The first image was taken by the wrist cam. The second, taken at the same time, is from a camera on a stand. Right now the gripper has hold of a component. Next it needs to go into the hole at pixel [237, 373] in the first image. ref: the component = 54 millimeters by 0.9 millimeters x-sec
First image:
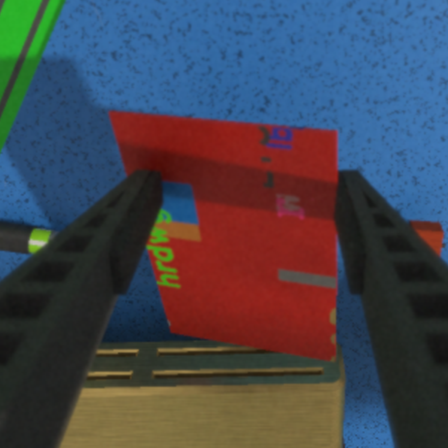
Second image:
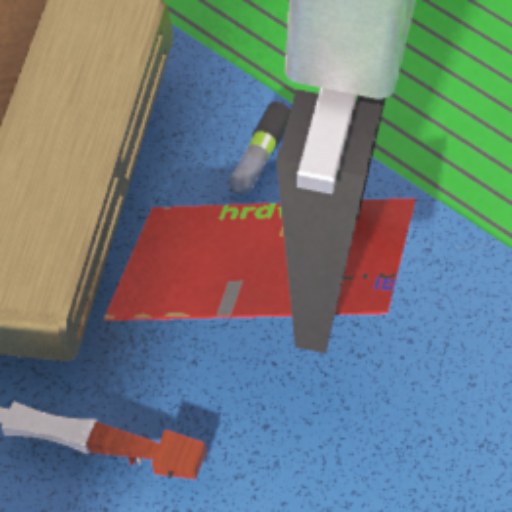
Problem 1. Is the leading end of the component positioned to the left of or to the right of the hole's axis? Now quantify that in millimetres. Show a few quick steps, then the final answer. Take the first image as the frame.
Tip at (250, 346), hole at (237, 373)
Gap along the axis ≈ 11.9 mm
Pushed straight in, it lands at (252, 372)
Its miss has a component of 15.1 px to the right
Scale that way ≈ 3.07 px/mm
Offset = 15.1 / 3.07 = 4.9 mm
Final answer: right, 4.9 mm
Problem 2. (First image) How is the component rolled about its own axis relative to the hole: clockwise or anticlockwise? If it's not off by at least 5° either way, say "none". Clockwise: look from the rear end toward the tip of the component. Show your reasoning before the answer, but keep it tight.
Across its tip, its midline runs from (175, 332) to (331, 360)
Matched to the hole, that would run from (170, 349) to (331, 342)
So it's rolled about 15° clockwise
Final answer: clockwise
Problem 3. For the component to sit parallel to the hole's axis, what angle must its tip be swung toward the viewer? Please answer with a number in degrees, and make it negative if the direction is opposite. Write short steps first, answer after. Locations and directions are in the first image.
If it were straight, the component would be seen about 44° from end-on
It's seen about 35° from end-on
Its rear end leans 44 - 35 = 9° toward the viewer, so its tip points away from the viewer
Final answer: 9
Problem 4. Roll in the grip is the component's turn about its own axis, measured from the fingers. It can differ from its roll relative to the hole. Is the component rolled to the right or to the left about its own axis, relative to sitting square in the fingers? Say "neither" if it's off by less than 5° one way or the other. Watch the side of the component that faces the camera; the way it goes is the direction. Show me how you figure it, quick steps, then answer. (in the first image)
Across its tip, its midline runs from (175, 332) to (331, 360)
Square in the fingers, that would run from (170, 349) to (332, 343)
So it's rolled about 14° to the left
Final answer: left
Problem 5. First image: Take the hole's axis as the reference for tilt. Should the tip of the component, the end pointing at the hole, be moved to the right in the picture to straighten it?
No
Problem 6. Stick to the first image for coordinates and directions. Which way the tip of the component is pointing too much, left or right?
It points too much to the right.
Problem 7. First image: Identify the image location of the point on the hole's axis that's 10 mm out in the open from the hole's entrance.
(235, 350)
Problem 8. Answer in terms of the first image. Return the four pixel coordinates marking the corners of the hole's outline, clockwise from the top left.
(156, 372), (319, 369), (319, 373), (155, 376)
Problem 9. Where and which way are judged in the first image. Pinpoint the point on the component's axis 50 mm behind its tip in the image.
(234, 234)
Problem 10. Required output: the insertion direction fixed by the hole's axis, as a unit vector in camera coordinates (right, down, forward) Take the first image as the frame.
[0.03, 0.88, 0.47]
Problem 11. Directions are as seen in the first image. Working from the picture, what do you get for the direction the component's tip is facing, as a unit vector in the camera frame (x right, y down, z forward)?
[0.06, 0.79, 0.61]
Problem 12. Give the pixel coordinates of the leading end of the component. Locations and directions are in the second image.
(128, 261)
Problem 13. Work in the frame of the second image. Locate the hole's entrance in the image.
(95, 245)
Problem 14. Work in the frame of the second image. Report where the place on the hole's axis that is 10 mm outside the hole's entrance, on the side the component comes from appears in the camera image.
(126, 248)
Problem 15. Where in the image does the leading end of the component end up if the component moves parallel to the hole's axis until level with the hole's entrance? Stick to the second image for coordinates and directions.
(91, 257)
